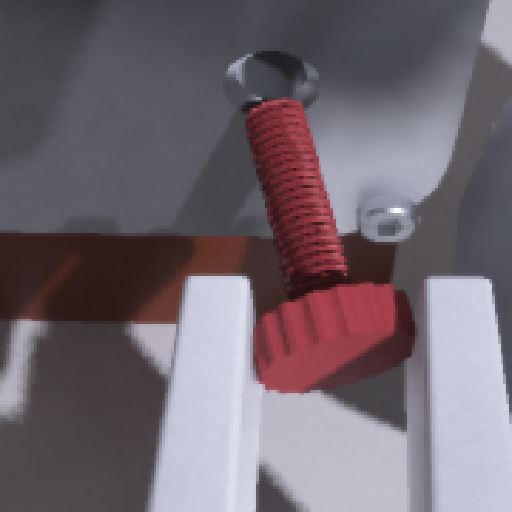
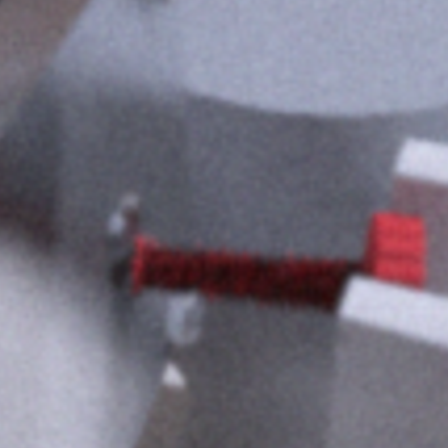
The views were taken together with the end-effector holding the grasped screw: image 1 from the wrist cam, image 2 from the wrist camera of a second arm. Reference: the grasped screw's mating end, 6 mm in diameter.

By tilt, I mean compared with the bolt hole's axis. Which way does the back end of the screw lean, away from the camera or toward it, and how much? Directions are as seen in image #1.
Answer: Away from the camera, 6 degrees.

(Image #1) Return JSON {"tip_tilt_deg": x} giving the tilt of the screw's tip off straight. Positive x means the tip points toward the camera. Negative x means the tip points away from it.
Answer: {"tip_tilt_deg": 6}

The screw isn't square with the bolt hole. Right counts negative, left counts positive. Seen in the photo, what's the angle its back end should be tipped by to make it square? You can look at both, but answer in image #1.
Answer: 15°

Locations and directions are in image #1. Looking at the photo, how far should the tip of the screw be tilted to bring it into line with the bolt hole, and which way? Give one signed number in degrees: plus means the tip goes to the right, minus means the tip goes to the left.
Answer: 15°

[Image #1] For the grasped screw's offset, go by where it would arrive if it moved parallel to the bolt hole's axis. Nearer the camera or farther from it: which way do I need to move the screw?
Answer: Nearer the camera.
